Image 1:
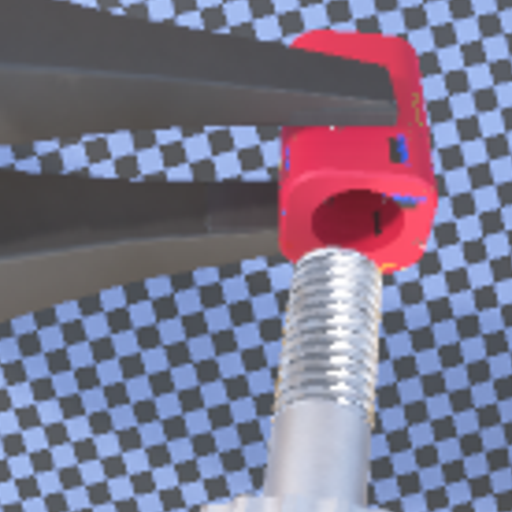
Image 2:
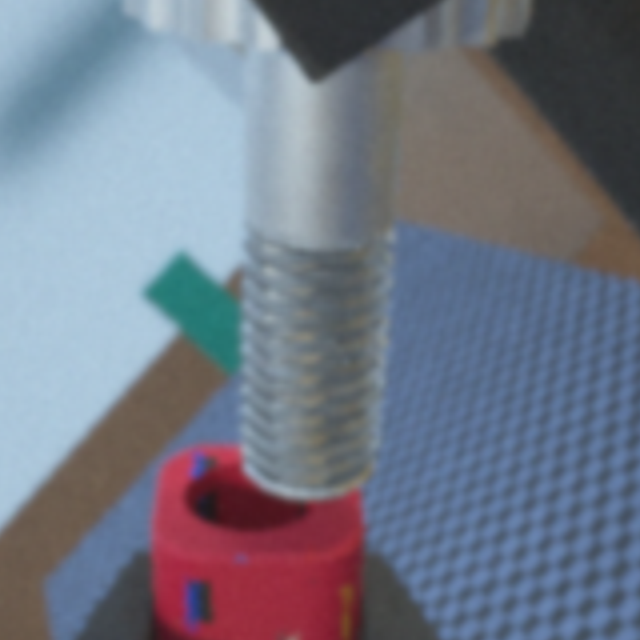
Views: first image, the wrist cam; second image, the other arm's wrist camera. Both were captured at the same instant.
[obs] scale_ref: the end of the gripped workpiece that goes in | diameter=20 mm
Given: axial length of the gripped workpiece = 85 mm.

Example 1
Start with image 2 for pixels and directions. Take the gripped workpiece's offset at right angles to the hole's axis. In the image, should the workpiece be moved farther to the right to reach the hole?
No

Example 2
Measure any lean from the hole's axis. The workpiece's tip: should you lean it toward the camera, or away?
toward

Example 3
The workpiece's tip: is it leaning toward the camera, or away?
away

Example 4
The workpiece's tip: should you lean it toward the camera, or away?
toward

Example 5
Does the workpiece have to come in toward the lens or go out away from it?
out

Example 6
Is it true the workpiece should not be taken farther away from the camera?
No
